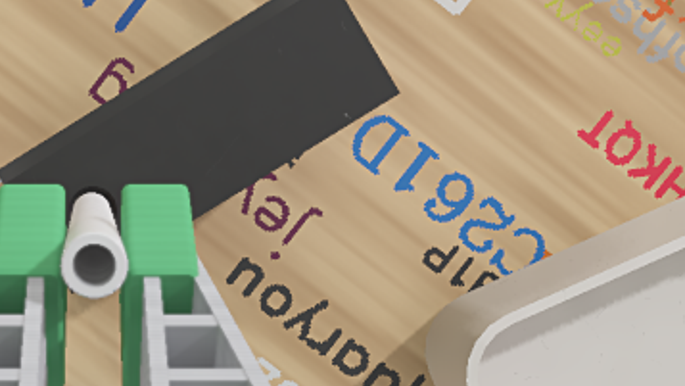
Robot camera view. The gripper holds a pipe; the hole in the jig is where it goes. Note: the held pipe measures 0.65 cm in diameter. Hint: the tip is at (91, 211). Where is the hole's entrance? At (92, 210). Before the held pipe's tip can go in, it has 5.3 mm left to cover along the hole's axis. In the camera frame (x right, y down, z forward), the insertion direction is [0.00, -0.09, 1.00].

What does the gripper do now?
It's lined up and straight, so guide it straight in.
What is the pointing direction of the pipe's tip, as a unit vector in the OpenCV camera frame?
[0.00, -0.09, 1.00]
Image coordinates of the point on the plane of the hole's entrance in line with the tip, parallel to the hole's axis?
(91, 209)
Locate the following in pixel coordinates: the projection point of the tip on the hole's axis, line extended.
(92, 212)
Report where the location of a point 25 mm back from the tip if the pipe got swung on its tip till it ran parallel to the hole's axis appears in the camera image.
(91, 221)
